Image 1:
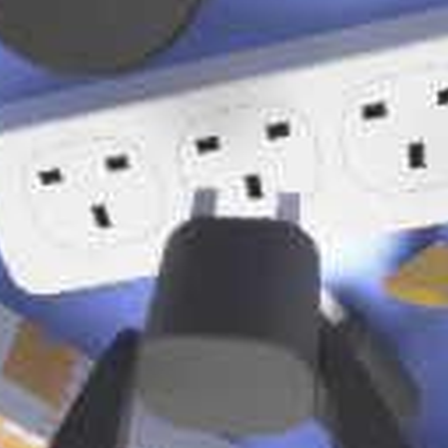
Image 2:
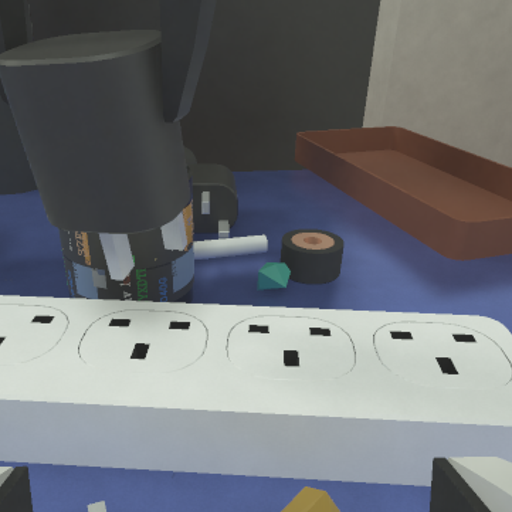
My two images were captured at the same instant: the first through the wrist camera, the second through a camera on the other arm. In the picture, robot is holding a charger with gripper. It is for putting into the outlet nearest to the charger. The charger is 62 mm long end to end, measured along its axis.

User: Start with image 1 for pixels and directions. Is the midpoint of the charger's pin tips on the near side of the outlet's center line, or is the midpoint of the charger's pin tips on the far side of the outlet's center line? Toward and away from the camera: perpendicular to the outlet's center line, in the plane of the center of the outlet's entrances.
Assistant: far side

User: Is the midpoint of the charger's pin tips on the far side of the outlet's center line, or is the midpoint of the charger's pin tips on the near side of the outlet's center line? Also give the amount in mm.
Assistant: far side, 2.7 mm

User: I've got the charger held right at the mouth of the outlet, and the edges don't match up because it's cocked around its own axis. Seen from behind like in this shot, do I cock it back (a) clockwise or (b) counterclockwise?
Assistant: b

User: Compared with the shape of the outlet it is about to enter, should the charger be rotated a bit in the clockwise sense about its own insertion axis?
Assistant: No

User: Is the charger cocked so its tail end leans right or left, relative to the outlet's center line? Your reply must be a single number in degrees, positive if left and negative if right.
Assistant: 5

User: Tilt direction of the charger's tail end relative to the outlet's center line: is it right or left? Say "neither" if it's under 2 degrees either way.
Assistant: left

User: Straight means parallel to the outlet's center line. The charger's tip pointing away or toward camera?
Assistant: toward

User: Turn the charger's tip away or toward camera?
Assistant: away
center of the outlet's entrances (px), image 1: (249, 165)
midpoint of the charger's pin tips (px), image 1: (247, 222)
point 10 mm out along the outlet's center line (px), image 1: (249, 180)
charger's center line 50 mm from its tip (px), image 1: (229, 351)
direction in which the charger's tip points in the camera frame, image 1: [0.10, -0.68, 0.73]
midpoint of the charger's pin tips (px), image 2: (133, 260)
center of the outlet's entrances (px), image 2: (144, 338)
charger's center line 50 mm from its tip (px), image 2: (93, 95)
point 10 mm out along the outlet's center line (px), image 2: (142, 314)
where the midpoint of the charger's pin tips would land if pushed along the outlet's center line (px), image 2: (140, 342)
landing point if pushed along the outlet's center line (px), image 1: (248, 173)
